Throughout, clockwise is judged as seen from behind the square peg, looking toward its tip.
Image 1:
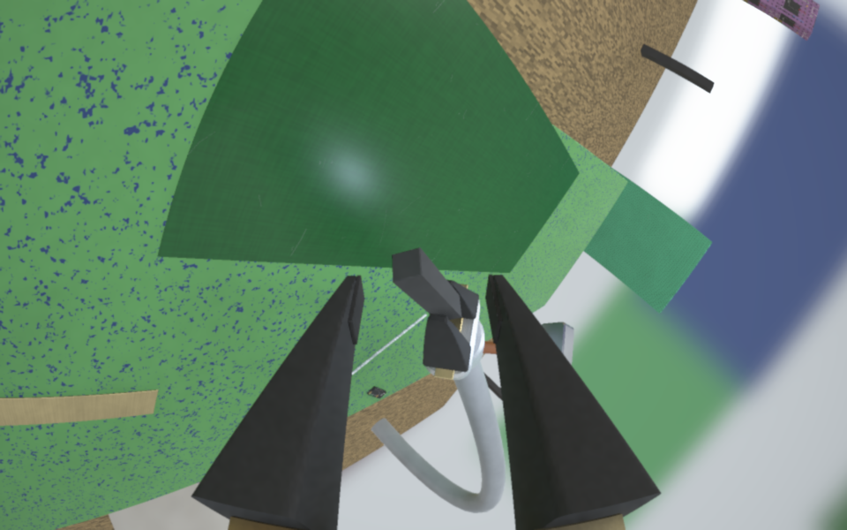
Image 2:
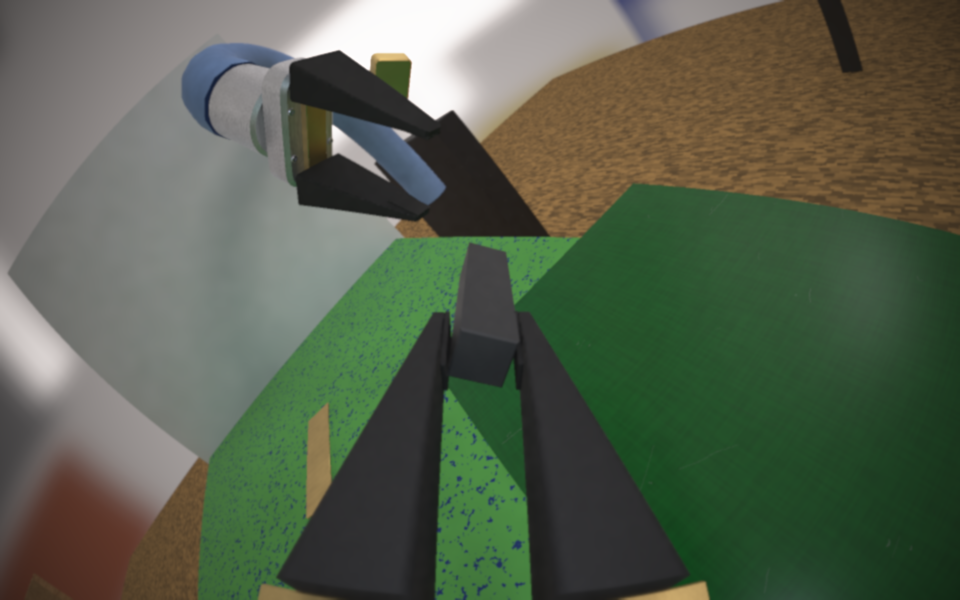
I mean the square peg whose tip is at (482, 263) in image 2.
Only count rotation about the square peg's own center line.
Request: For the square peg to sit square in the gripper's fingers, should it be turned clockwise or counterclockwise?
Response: counterclockwise
